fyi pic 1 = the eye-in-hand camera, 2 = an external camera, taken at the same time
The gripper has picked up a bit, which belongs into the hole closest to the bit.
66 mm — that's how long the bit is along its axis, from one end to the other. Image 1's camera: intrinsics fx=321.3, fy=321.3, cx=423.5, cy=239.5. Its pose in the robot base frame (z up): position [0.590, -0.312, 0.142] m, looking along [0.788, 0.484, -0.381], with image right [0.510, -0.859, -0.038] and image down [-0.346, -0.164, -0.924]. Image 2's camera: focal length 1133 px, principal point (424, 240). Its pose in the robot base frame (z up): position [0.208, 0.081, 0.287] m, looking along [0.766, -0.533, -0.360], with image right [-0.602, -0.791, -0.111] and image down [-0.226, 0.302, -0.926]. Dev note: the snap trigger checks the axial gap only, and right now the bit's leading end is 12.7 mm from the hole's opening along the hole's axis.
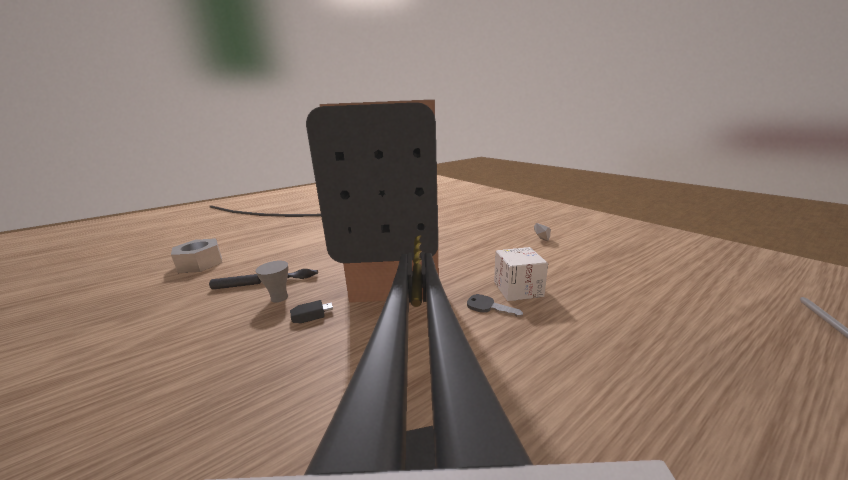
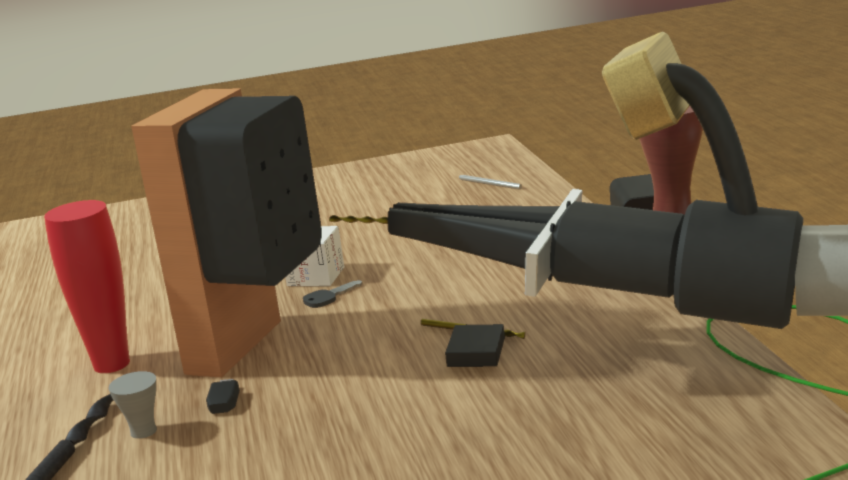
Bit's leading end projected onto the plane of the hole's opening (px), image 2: (310, 217)
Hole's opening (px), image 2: (311, 214)
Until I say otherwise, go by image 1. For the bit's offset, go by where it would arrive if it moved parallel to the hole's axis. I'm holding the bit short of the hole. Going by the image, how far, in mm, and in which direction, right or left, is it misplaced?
1.9 mm, left
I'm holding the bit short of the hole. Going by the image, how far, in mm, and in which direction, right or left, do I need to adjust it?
1.9 mm, right
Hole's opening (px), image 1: (420, 227)
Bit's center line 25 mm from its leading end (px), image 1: (417, 256)
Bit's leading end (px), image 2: (330, 218)
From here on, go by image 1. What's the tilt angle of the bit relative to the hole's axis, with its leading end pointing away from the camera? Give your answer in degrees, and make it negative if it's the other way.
0
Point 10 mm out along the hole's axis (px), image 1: (421, 233)
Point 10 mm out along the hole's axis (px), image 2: (326, 214)
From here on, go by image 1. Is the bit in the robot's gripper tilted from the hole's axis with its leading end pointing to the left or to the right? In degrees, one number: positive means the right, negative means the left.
+1
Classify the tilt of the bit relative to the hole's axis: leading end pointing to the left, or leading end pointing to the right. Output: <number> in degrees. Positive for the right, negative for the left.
+1
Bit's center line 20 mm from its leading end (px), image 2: (362, 219)
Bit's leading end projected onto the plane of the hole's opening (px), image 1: (417, 229)
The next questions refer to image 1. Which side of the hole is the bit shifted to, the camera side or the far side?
The far side, 1.5 mm.
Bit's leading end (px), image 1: (418, 237)
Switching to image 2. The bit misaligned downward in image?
Yes
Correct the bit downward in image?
No
